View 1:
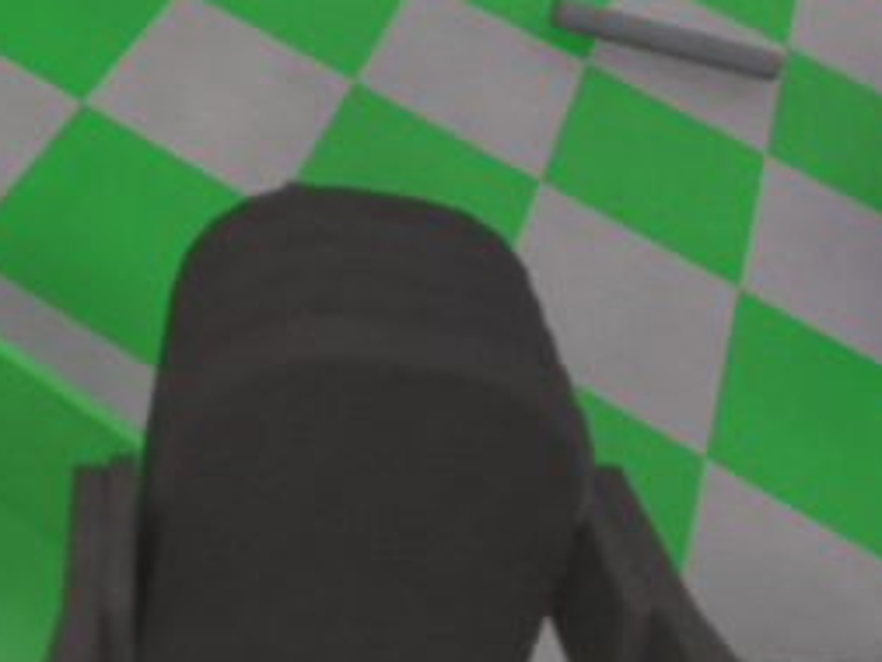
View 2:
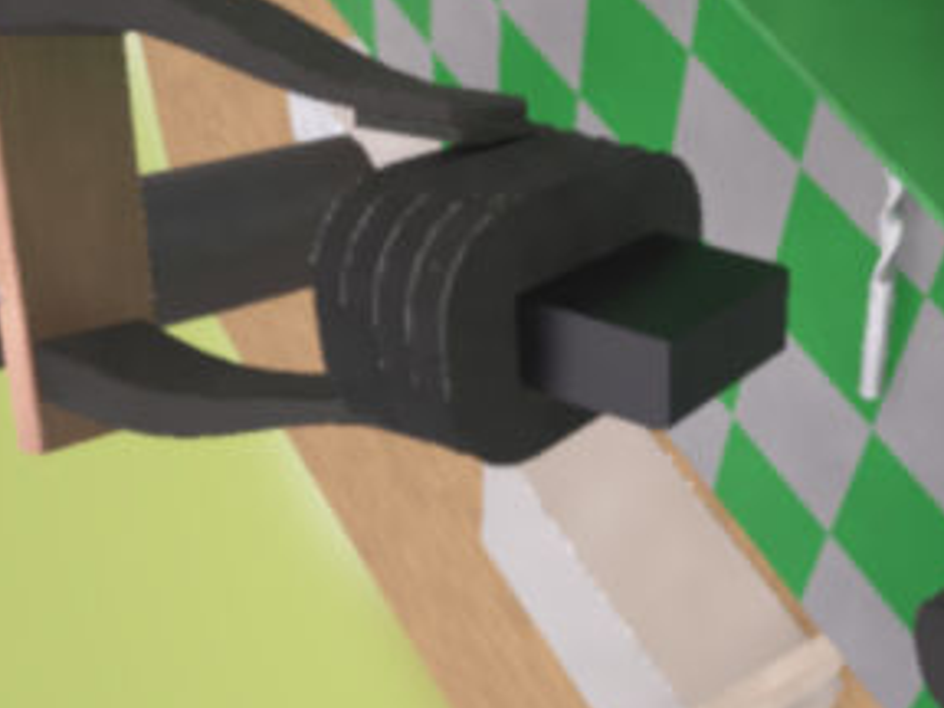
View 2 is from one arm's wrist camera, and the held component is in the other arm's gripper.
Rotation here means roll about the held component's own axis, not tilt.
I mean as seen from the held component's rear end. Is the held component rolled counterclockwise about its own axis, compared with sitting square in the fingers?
no
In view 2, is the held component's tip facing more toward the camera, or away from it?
toward
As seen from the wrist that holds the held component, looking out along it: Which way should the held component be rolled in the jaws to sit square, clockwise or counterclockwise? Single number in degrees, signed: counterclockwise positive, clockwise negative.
+8.3
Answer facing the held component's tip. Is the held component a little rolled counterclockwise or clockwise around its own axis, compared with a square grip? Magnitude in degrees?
counterclockwise, 8.3°
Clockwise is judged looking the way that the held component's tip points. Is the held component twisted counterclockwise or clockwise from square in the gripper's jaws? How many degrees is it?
clockwise, 8.3°
